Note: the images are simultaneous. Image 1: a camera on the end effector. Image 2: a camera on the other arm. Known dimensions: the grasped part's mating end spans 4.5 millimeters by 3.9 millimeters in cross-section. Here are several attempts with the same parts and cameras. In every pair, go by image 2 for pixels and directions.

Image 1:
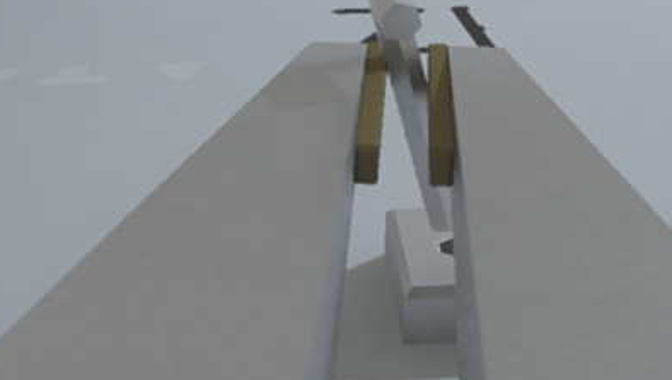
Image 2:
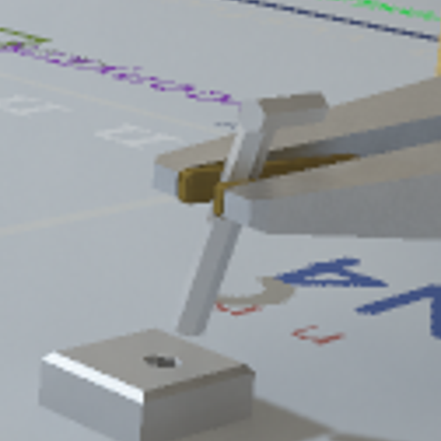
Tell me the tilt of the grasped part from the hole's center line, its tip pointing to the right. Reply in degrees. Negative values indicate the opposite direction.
-13
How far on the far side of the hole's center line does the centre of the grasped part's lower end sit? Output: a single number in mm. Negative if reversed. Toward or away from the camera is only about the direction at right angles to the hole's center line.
0.3
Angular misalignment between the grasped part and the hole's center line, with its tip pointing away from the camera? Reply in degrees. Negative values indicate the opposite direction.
10
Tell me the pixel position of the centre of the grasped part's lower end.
[186, 329]
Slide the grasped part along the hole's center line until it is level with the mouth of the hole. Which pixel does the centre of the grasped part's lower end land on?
[183, 362]

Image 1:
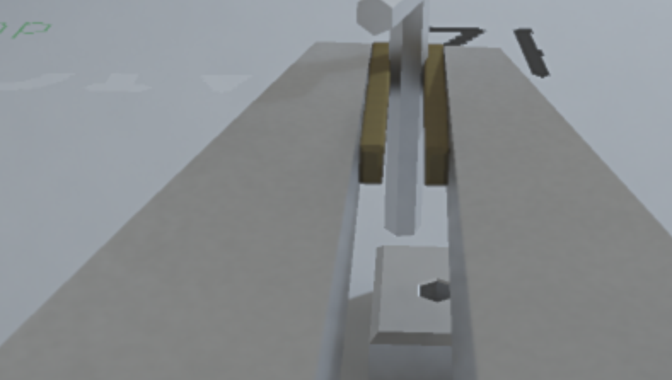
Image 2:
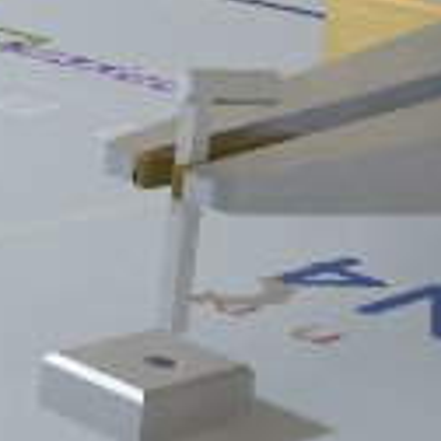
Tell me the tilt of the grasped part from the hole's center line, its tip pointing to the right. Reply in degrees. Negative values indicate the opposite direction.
-2
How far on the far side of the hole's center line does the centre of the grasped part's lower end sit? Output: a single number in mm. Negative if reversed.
-5.5
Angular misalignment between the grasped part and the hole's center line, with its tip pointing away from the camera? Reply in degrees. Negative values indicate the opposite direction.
-2
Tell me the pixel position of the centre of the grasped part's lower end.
[171, 329]
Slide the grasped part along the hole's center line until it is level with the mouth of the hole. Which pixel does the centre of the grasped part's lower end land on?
[167, 376]

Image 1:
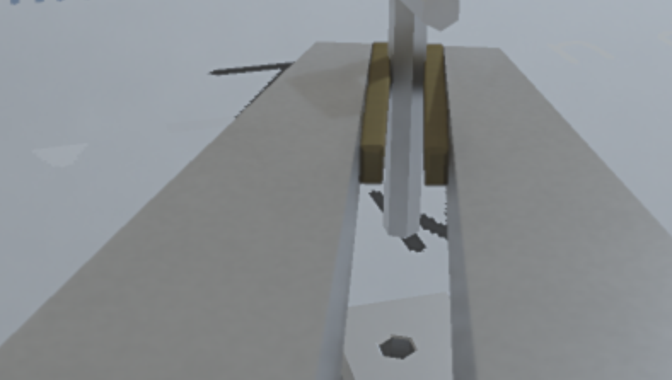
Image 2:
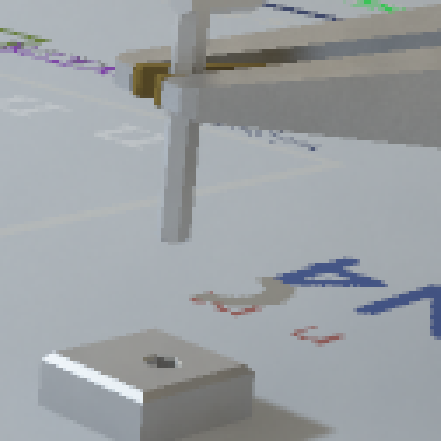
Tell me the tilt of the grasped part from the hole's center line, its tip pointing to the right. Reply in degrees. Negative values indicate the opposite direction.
0
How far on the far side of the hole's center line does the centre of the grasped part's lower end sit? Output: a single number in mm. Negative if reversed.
0.0
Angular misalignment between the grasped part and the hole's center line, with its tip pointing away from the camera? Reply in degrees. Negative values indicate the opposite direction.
0
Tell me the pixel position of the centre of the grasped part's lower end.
[173, 239]
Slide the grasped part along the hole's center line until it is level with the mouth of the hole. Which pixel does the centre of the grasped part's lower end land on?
[162, 361]

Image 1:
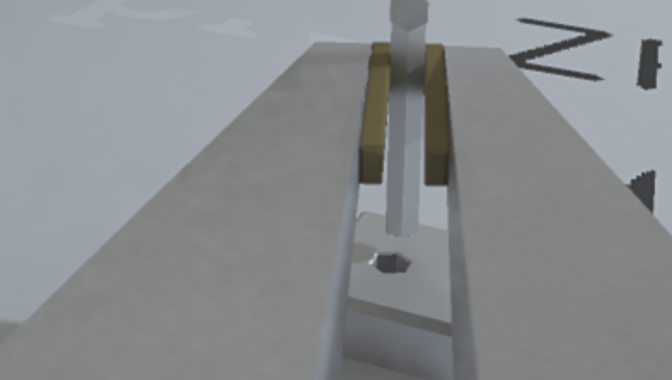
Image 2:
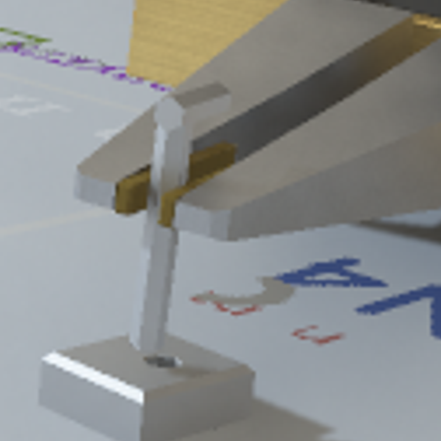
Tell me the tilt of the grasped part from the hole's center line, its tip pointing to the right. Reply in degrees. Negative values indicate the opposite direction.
-3
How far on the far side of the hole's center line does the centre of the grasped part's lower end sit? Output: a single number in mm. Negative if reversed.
-2.3
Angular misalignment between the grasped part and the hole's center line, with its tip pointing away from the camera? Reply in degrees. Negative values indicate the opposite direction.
2
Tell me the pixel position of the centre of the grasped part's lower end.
[145, 346]
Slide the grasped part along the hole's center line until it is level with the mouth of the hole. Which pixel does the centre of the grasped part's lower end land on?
[144, 365]

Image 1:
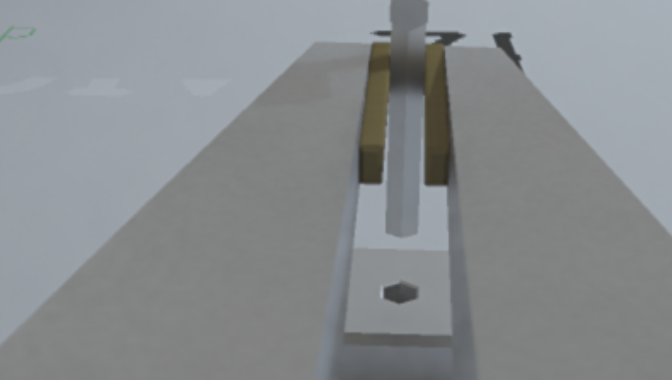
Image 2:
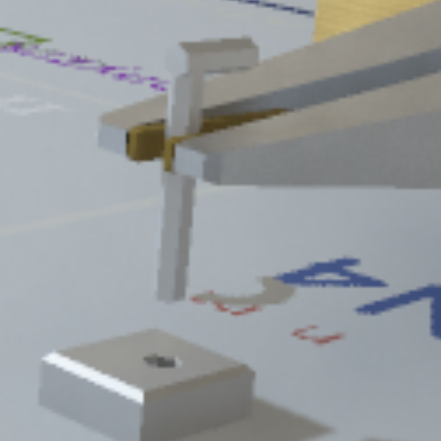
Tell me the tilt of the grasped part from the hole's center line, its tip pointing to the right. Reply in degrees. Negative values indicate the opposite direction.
0
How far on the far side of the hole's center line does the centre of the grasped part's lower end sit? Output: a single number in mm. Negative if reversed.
0.0
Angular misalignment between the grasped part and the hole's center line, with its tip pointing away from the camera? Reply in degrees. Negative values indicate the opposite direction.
0
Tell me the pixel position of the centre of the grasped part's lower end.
[168, 298]
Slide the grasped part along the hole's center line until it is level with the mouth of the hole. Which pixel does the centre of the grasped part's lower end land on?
[162, 361]

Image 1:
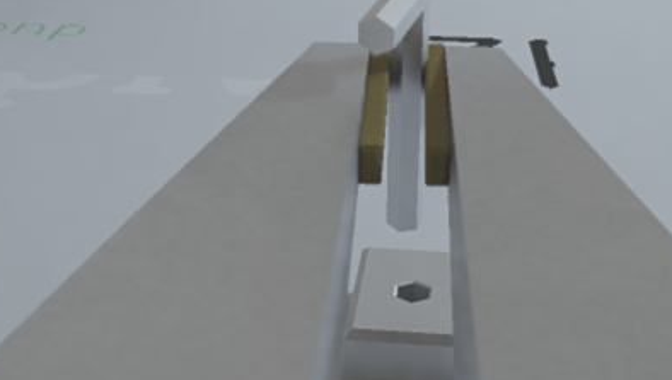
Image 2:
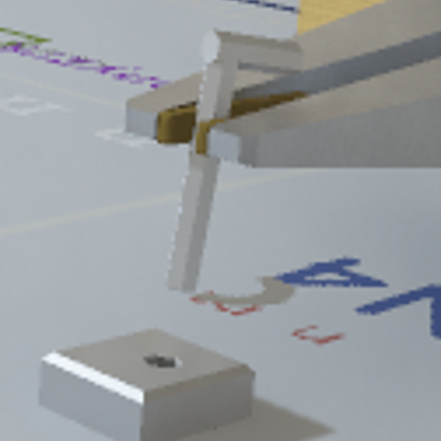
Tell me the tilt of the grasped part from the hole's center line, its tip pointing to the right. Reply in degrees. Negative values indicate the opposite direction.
-6
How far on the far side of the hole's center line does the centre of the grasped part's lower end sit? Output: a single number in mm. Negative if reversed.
-0.4
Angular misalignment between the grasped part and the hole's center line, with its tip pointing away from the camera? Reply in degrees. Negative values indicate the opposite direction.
-6
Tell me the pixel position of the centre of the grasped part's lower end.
[180, 288]
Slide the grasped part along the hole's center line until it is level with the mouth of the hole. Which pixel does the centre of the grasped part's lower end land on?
[173, 363]
